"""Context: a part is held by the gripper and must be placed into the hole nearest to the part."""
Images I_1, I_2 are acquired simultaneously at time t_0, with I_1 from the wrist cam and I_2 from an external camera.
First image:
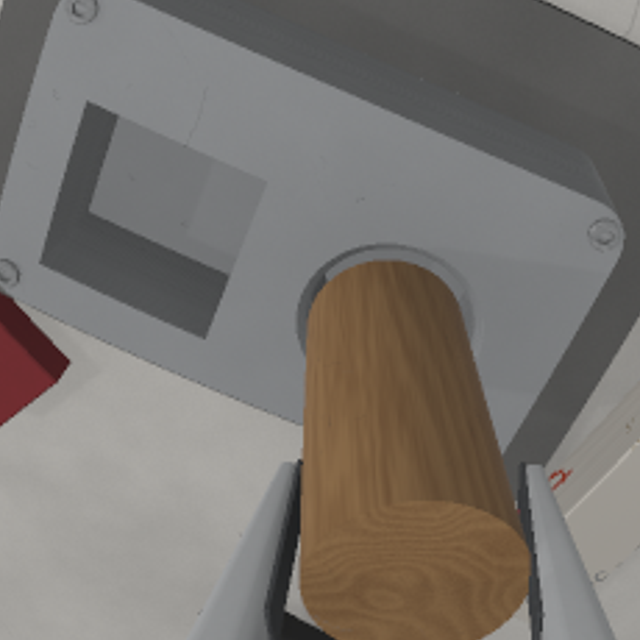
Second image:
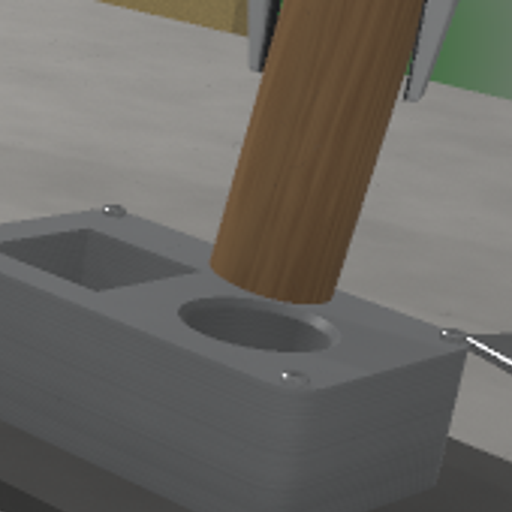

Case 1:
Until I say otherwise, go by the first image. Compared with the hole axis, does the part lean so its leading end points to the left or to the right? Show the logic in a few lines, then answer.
Leading end at (385, 329)
50 mm back along its center line: (405, 497)
If it were straight, that would be at (365, 497)
The difference has a component of 40.1 px to the right
At about 6.94 px/mm, that's 40.1 / 6.94 = 5.8 mm
Its back end leans asin(5.8 / 50) = 7° that way, so its leading end points to the left
Answer: left

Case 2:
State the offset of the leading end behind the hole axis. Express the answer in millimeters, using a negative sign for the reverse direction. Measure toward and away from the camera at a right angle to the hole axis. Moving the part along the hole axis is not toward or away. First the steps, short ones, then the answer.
The first image: leading end at (385, 329), hole at (389, 328)
The second image: leading end at (271, 278), hole at (259, 323)
Let g be the gap along the axis, d the offset away from the first image's camera, and s the offset to the right in the first image
s ≈ -0.8 mm
In the first image it looks 0.2 mm out along the axis: 0.5 g + 0.87 d = 0.2
In the second image it looks 10.6 mm out along the axis: 0.96 g - 0.27 d - 0.09 s = 10.6
Solving: g = 9.5 mm, d = -5.2 mm
Answer: -5.2

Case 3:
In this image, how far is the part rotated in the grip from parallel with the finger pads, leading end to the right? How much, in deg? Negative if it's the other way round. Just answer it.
-7
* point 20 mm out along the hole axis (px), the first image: (383, 381)
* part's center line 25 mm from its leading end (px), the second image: (302, 174)
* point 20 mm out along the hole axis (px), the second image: (274, 239)
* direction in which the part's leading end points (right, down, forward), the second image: [-0.23, 0.82, 0.52]
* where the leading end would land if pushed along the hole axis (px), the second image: (264, 317)
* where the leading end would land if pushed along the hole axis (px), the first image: (388, 306)

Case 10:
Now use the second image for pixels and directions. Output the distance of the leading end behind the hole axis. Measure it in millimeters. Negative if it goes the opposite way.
5.2

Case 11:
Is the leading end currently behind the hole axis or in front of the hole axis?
behind
